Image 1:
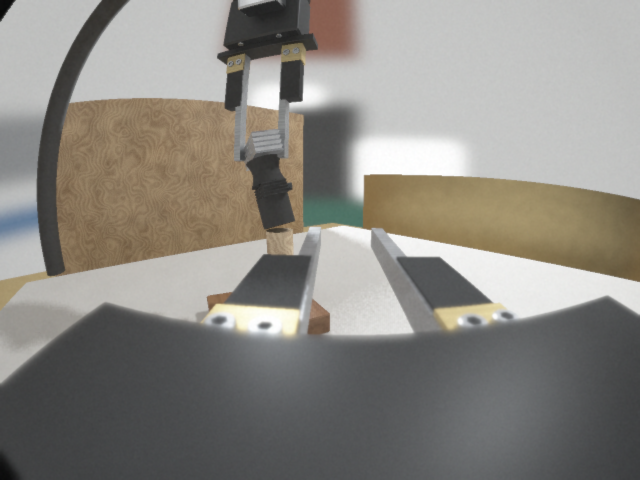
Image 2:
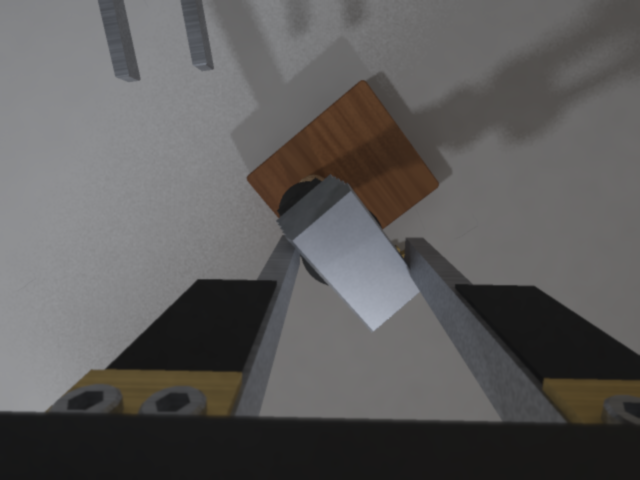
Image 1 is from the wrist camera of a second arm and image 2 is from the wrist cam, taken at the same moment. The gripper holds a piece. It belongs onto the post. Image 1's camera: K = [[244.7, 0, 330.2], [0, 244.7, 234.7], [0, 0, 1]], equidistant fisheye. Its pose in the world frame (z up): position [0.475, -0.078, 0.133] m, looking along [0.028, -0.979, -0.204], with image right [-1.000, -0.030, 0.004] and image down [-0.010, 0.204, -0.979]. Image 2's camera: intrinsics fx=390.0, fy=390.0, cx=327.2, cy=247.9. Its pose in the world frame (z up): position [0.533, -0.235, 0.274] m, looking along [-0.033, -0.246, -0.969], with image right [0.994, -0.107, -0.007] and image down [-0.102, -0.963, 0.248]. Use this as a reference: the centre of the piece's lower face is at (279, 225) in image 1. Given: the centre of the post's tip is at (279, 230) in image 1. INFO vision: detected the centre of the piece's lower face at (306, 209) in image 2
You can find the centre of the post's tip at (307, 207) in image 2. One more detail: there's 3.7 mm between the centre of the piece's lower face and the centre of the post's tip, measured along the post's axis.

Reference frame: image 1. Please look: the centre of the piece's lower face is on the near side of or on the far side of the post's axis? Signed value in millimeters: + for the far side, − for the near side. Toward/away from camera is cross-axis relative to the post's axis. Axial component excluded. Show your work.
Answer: Leading end at (279, 225), post at (279, 230)
Gap along the axis ≈ 3.7 mm
Pushed straight on, it lands at (279, 230)
Its miss has a component of 0.1 px to the far side
Scale that way ≈ 0.23 px/mm
Offset = 0.1 / 0.23 = 0.4 mm
Answer: 0.4
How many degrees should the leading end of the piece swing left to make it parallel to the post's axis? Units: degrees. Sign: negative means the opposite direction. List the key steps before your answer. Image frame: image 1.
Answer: Leading end at (279, 225)
50 mm back along its center line: (264, 164)
If it were straight, that would be at (278, 160)
The difference has a component of 15.0 px left
At about 1.29 px/mm, that's 15.0 / 1.29 = 11.6 mm
Its back end leans asin(11.6 / 50) = 13° that way, so its leading end points right
Answer: 13
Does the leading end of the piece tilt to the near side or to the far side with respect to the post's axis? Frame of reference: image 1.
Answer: near side
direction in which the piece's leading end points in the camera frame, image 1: [0.26, 0.96, 0.08]
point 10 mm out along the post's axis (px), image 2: (306, 210)
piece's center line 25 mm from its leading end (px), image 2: (321, 223)
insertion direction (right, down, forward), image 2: [0.01, -0.25, 0.97]
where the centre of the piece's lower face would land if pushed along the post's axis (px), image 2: (307, 208)
